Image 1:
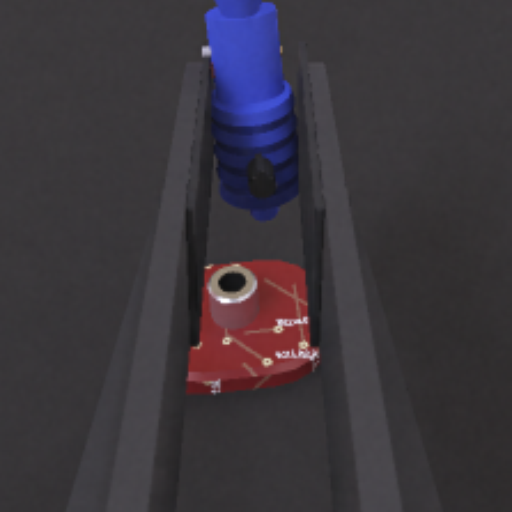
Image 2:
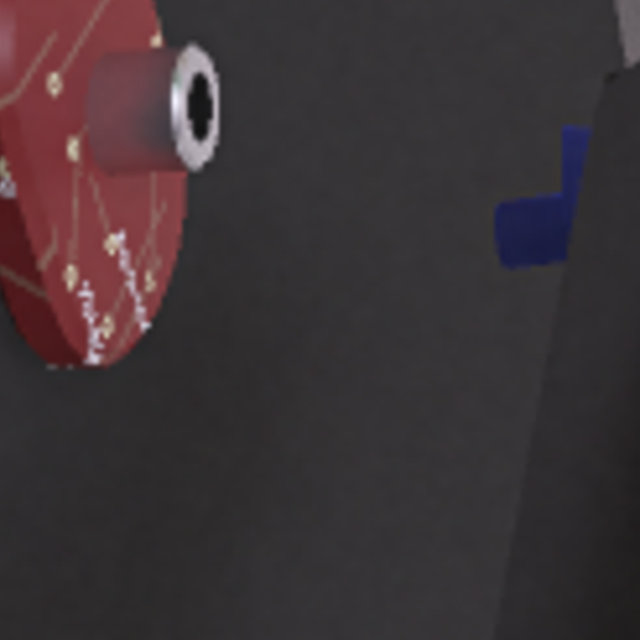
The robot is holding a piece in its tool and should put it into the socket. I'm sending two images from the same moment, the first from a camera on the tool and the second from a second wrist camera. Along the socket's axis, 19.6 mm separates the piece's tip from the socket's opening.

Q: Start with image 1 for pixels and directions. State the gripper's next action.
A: Tilt the piece's back end 2° right and 5° toward the camera, pivoting on its tip. Shift the piece 5.8 mm left and 7.8 mm away from the camera. Then push it straight in.
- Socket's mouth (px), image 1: [232, 282]
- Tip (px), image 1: [264, 213]
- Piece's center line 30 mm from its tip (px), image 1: [241, 21]
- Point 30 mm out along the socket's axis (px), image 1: [217, 124]
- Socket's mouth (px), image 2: [200, 106]
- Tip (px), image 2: [499, 236]
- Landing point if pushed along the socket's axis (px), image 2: [185, 256]
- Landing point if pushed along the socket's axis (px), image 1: [272, 316]
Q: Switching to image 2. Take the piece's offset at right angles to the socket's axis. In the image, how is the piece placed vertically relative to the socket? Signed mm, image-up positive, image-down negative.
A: -9.2 mm
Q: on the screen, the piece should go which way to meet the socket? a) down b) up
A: b
